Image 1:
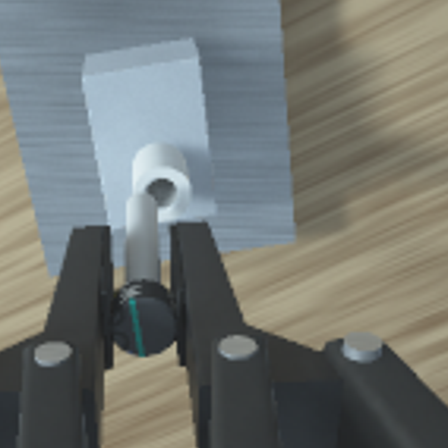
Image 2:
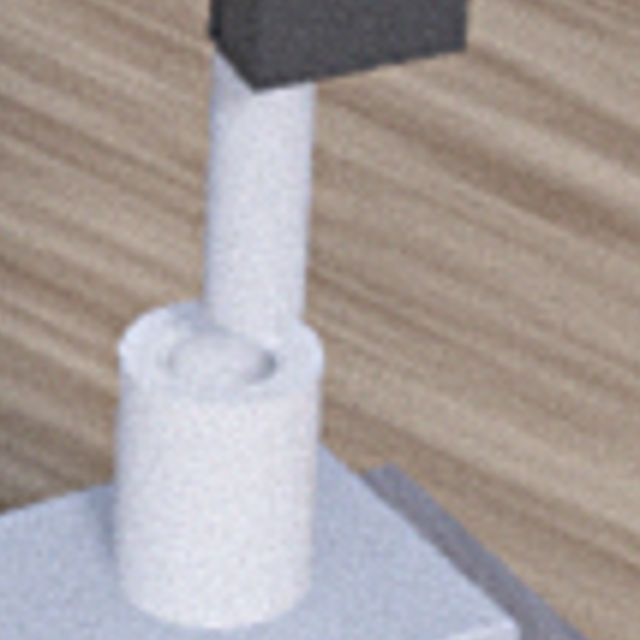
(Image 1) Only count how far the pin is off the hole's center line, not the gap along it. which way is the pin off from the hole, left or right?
left
